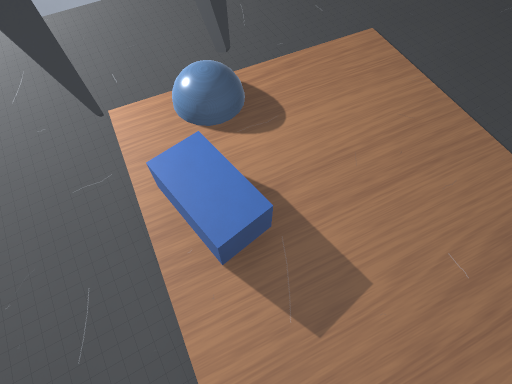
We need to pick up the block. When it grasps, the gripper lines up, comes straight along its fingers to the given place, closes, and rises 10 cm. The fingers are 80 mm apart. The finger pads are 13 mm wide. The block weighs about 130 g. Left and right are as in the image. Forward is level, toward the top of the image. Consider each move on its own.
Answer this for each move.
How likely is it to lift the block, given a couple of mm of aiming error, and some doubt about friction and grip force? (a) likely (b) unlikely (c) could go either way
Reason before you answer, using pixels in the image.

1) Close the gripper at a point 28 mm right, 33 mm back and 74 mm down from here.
Open fingertips: (176, 227) and (264, 165)
Their height above the table: 29 mm
Way in: clear.
The fingers overlap it by 10 mm from their tips.
Width at the pads: 48 mm
Once gripped, the pads press on it head-on.
Weight: about 130 g
Center of mass: (210, 195)
The pads can hold that.
Answer: a

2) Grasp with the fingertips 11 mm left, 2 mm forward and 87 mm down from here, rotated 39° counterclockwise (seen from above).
Open fingertips: (162, 207) and (193, 128)
Their height above the table: 17 mm
Way in: clear.
The fingers overlap it by 24 mm from their tips.
They meet a corner or a slope.
That's too steep for friction to hold.
Answer: b

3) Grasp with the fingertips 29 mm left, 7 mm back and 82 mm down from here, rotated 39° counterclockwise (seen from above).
Open fingertips: (133, 216) and (169, 133)
Their height above the table: 21 mm
Way in: clear.
The fingers overlap it by 12 mm from their tips.
They meet a corner or a slope.
That's too steep for friction to hold.
Answer: b

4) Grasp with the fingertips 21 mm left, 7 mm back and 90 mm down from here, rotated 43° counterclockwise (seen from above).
Open fingertips: (150, 221) and (177, 138)
Their height above the table: 14 mm
Way in: clear.
The fingers overlap it by 23 mm from their tips.
They meet a corner or a slope.
That's too steep for friction to hold.
Answer: b

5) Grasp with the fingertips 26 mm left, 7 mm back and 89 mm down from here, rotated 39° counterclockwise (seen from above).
Open fingertips: (141, 220) and (175, 138)
Their height above the table: 15 mm
Way in: clear.
The fingers overlap it by 20 mm from their tips.
They meet a corner or a slope.
That's too steep for friction to hold.
Answer: b
